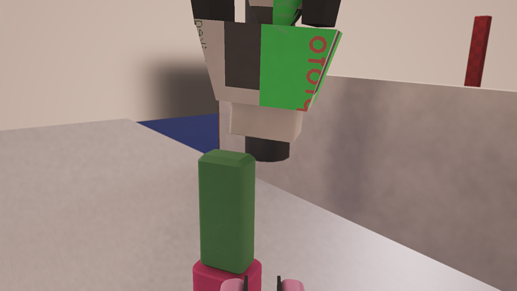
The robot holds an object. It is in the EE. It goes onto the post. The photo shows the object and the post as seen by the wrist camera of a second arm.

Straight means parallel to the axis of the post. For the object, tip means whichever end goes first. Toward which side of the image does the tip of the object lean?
Left
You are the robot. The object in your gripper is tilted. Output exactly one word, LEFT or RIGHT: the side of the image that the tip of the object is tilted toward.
LEFT
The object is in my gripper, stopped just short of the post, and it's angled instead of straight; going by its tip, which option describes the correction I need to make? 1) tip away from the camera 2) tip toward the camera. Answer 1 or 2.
2
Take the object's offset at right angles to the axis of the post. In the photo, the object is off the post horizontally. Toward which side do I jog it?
The left side
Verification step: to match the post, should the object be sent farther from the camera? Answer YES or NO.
NO
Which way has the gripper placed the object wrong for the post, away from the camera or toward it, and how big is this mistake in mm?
Away from the camera, 11.0 mm.
